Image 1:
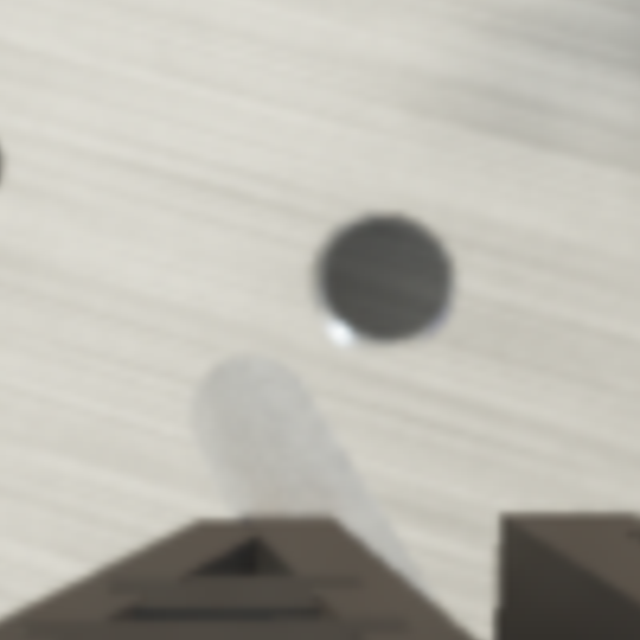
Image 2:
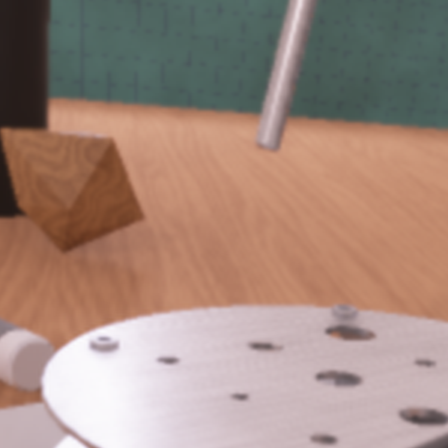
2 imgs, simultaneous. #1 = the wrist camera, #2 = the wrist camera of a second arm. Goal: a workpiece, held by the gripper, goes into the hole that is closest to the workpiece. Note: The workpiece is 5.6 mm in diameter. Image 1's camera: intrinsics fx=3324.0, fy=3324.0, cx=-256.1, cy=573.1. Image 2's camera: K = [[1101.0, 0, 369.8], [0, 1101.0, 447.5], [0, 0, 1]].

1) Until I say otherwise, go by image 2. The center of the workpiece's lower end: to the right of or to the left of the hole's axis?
Left
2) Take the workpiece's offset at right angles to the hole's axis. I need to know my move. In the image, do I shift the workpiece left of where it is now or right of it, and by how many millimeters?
Right of it, 2.5 mm
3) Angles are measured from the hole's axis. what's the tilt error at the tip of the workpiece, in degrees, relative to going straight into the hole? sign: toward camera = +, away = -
+14°
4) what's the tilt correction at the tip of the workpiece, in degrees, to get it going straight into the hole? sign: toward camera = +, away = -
-14°
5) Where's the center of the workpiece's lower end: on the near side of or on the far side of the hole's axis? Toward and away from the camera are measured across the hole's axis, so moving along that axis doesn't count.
Far side
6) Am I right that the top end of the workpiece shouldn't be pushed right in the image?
Yes
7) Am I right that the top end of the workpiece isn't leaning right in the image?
No
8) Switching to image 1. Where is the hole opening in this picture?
(383, 283)
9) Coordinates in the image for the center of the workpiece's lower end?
(247, 411)
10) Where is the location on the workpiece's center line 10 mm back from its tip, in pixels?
(277, 467)
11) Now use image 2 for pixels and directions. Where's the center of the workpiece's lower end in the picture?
(266, 149)
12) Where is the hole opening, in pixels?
(265, 345)
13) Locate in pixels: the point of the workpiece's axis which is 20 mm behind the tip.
(289, 57)
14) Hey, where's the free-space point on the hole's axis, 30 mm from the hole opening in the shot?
(273, 215)
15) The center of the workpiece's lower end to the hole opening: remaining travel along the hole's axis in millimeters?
43.8 mm
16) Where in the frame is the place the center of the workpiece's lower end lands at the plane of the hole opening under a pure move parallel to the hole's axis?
(254, 342)
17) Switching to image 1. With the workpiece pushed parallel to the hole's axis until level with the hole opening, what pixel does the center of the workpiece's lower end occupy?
(383, 229)
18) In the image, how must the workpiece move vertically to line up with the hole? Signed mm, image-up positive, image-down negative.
-3.2 mm
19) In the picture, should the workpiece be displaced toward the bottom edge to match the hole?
Yes
